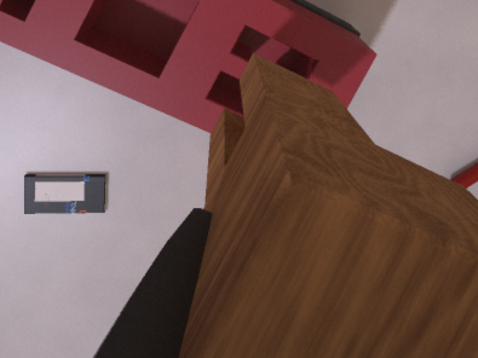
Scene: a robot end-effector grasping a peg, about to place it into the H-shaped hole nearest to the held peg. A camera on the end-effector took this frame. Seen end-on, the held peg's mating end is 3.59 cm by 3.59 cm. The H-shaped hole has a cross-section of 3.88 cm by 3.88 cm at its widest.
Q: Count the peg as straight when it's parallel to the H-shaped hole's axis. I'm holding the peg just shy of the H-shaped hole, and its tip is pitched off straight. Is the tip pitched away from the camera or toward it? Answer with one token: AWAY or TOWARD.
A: AWAY
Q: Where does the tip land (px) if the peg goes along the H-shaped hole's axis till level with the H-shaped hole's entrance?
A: [266, 81]
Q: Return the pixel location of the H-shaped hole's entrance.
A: [262, 79]
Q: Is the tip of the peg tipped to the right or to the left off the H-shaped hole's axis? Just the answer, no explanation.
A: left
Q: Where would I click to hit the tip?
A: [272, 112]
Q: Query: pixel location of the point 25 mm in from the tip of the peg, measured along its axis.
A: [279, 134]
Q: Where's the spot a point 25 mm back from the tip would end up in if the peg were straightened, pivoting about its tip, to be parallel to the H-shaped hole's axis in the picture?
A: [277, 139]
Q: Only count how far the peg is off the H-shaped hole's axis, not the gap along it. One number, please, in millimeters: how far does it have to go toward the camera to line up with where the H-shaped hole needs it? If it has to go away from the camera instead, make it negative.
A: +1.4 mm
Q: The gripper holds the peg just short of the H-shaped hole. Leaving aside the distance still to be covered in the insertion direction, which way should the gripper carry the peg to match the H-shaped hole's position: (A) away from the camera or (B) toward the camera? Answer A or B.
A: B
